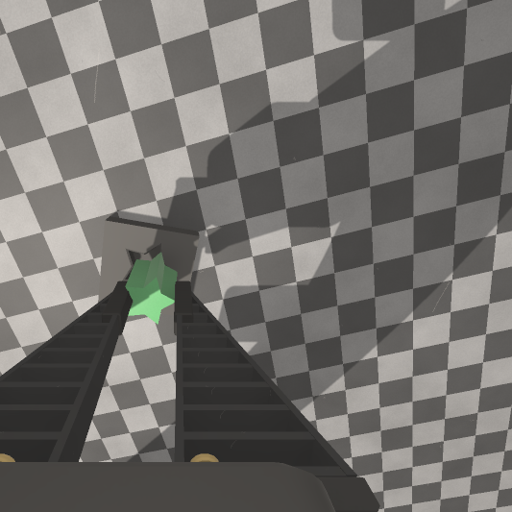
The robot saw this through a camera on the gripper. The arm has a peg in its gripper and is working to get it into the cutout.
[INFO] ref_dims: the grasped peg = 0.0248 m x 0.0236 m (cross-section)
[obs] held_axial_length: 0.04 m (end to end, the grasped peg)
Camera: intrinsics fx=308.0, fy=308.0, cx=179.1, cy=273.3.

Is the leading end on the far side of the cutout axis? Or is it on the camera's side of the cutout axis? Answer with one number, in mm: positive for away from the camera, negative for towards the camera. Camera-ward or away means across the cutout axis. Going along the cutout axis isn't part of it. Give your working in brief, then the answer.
Leading end at (155, 271), cutout at (147, 269)
Gap along the axis ≈ 1.2 mm
Pushed straight in, it lands at (155, 270)
Its miss has a component of 0.1 px away from the camera
Scale that way ≈ 1.57 px/mm
Offset = 0.1 / 1.57 = 0.1 mm
Final answer: 0.1
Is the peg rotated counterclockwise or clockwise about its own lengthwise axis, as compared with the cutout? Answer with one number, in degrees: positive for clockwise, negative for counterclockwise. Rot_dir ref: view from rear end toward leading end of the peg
-10
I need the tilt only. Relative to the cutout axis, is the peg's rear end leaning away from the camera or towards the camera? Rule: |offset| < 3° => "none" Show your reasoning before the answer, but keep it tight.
If it were straight, the peg would be seen about 21° from end-on
It's seen about 21° from end-on
Its rear end leans 21 - 21 = 0°
Final answer: none
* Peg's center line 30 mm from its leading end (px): (150, 293)
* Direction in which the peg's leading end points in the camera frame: [0.00, -0.36, 0.93]
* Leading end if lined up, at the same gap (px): (147, 269)
